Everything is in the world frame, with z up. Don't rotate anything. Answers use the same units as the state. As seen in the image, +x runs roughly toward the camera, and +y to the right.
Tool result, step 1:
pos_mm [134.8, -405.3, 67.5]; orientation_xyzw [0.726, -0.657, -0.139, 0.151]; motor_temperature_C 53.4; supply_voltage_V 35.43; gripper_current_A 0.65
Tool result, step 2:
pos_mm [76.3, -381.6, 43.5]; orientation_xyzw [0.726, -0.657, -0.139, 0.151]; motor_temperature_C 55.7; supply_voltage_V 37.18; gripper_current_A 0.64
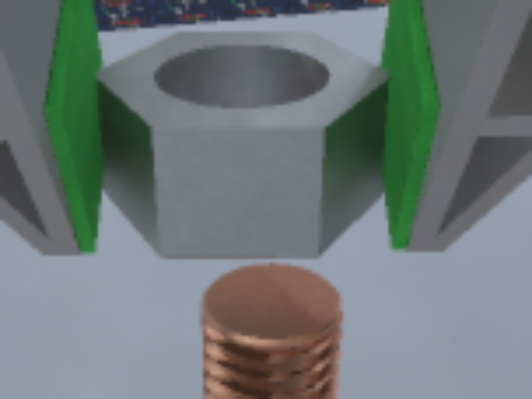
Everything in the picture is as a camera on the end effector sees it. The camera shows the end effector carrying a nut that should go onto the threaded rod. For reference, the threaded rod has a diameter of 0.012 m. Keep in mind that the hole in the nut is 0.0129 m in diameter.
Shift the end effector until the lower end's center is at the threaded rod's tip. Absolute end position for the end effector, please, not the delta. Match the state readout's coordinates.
[77.9, -379.1, 34.8]
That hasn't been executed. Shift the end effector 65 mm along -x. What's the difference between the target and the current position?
[-65.0, 0.0, 0.0]
